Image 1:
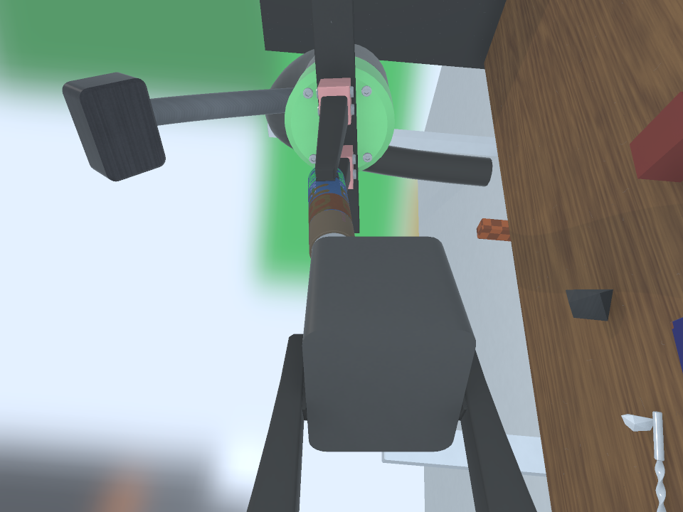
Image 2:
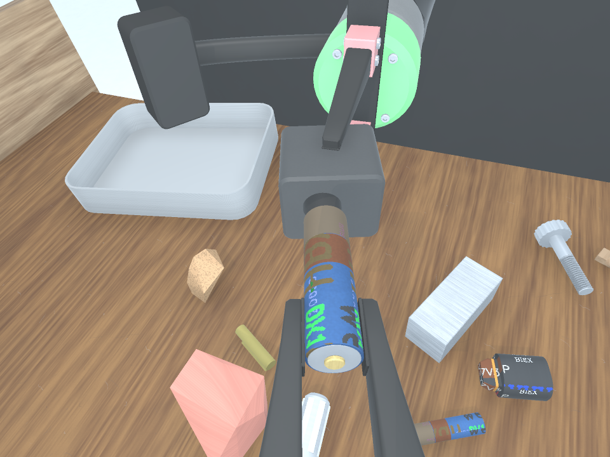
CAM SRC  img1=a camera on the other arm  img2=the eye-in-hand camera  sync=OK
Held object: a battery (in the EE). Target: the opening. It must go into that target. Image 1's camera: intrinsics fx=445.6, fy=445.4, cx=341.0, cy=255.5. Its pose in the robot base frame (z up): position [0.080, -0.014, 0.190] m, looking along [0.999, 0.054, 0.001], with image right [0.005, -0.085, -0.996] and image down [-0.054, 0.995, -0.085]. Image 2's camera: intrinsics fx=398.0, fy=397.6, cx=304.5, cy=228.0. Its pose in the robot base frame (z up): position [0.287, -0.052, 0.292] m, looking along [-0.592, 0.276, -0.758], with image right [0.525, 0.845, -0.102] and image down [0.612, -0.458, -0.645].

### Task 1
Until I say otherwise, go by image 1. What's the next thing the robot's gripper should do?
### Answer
Swing the battery's tail end 4° right, pivoting on its leading end. Move the battery 9.3 mm right. Then guide it straight in.
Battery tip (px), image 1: (333, 251)
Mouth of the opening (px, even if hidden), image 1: (367, 285)
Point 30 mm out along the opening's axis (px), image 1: (362, 227)
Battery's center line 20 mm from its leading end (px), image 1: (329, 218)
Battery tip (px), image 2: (325, 221)
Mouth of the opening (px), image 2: (322, 207)
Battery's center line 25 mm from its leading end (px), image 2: (329, 279)
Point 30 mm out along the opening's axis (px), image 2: (326, 271)
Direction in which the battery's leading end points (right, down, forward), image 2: [-0.01, -0.68, 0.73]
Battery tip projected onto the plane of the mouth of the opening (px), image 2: (323, 188)
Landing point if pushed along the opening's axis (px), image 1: (332, 285)
